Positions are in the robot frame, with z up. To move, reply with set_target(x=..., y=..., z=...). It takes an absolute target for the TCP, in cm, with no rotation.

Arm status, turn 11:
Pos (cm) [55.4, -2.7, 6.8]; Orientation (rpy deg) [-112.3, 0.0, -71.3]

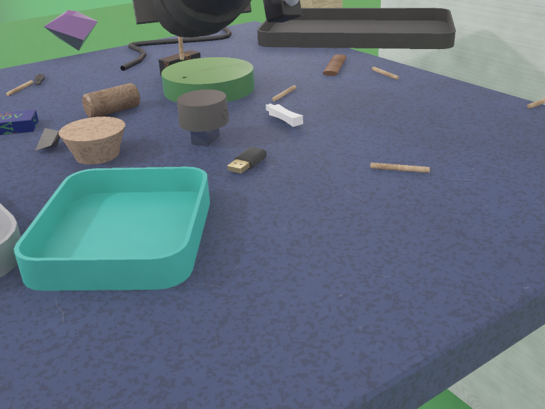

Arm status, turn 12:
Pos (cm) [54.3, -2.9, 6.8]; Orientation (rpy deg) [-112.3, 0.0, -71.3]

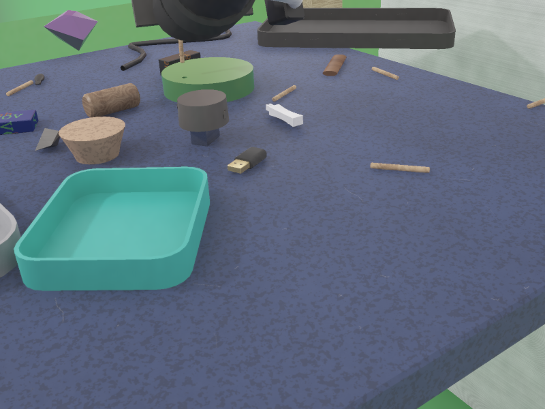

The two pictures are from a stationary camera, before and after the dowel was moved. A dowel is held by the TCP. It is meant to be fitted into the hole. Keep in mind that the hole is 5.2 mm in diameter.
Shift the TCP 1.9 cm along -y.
set_target(x=54.3, y=-4.8, z=6.8)
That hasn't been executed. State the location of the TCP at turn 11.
[55.4, -2.7, 6.8]
